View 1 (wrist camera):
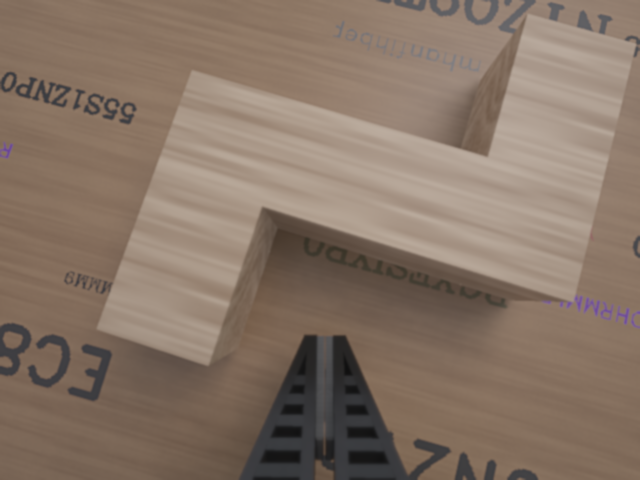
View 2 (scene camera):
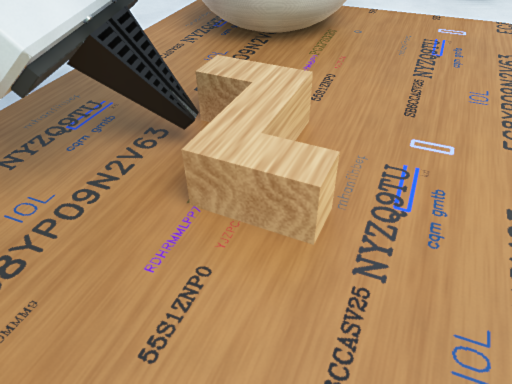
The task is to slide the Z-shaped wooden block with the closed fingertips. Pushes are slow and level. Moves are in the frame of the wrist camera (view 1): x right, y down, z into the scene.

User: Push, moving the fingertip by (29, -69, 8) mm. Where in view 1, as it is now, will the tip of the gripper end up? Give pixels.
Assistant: (423, 101)

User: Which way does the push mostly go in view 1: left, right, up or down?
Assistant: up

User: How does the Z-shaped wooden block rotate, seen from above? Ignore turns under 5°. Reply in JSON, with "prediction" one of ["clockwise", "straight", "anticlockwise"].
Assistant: {"prediction": "anticlockwise"}
